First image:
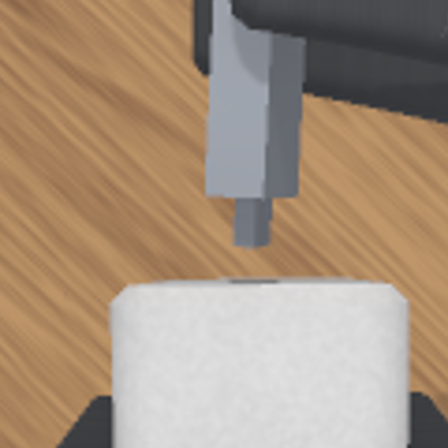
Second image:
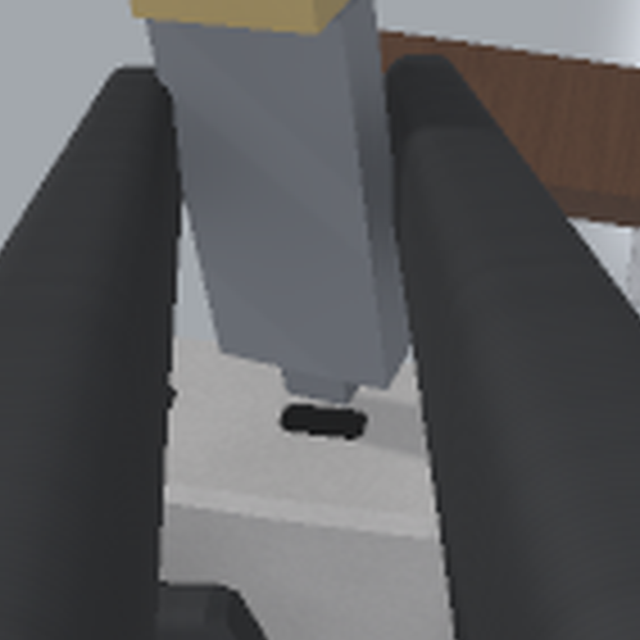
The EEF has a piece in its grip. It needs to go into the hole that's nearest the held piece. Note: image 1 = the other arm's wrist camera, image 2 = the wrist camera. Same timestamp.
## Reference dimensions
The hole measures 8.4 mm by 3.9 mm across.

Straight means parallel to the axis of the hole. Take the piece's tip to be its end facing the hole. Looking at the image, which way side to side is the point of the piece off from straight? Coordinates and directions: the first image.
Left
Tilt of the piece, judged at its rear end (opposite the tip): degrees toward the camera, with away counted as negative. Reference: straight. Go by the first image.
5.5°
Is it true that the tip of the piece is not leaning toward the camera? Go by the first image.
Yes
